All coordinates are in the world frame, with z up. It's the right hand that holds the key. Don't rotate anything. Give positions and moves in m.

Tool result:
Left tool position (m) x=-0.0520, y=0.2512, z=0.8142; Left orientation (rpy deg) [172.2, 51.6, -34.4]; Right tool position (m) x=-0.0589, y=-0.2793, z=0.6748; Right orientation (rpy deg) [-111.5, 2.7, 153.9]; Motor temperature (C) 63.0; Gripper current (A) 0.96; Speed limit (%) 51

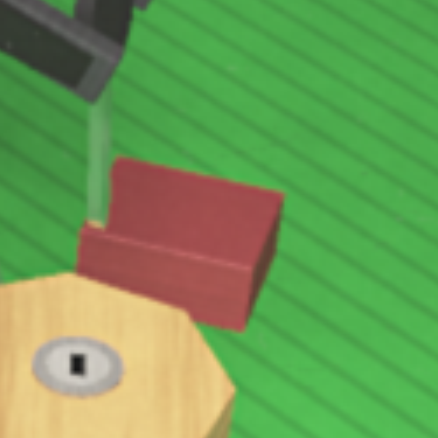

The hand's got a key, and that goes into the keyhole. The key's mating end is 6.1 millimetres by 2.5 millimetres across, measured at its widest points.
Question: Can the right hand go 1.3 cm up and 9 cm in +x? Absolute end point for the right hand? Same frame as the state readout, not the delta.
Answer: x=0.0311, y=-0.2793, z=0.6878
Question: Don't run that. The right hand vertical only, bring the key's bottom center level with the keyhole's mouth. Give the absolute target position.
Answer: x=-0.0589, y=-0.2793, z=0.6422
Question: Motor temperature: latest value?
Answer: 63.0 C
